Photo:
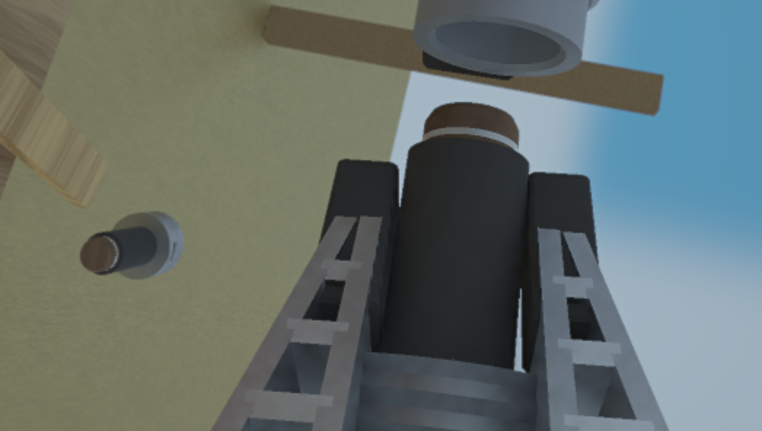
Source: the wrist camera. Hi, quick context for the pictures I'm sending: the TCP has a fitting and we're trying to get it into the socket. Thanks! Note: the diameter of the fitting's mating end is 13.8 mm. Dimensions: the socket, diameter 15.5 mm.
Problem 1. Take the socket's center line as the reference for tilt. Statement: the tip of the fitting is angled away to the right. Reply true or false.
false
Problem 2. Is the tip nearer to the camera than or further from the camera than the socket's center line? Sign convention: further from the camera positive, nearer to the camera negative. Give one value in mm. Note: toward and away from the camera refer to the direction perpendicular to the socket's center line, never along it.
18.5
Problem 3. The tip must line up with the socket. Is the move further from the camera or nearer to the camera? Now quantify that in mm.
18.5 mm nearer
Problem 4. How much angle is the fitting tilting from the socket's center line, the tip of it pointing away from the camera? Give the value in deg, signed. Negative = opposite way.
9
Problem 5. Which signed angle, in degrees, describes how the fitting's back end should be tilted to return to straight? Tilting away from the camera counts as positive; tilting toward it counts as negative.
+9°
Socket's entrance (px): (496, 48)
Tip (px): (472, 119)
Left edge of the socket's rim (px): (433, 39)
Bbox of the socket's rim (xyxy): [434, 24, 559, 69]
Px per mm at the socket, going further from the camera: 2.7
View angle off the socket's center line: 70°
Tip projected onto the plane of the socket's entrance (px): (477, 88)
